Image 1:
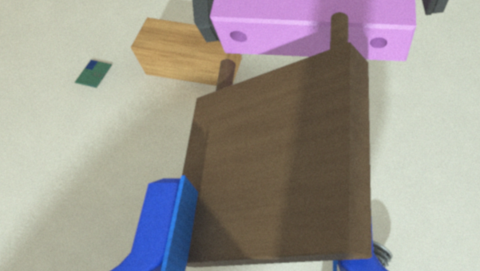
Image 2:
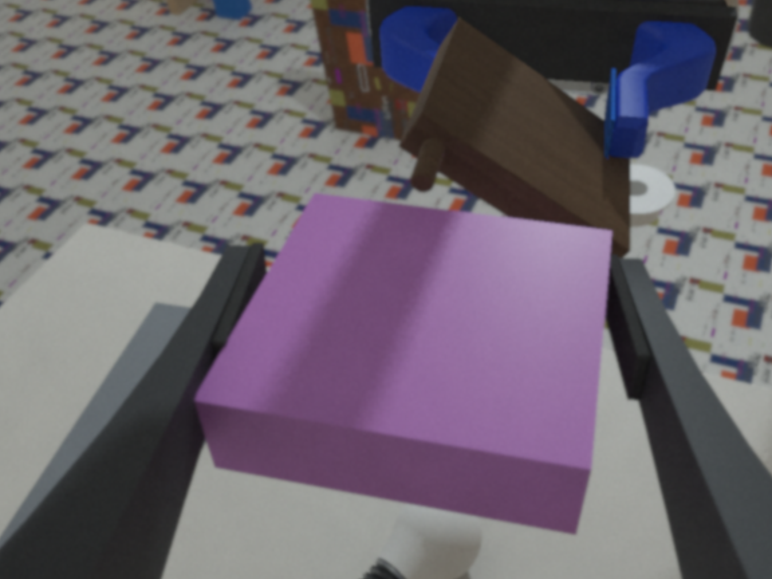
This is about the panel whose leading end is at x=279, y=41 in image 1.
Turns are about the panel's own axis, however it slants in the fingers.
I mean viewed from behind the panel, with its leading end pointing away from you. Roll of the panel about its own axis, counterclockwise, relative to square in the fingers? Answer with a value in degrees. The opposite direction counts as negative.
32
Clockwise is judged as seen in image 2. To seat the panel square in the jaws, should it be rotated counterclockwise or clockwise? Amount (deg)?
Counterclockwise, 32°
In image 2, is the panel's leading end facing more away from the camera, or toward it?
Toward
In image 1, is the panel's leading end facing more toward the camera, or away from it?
Away
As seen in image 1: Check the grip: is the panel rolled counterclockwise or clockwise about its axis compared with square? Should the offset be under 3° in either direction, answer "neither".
Counterclockwise
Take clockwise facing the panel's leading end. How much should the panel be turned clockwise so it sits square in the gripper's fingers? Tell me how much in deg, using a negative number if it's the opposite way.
-32
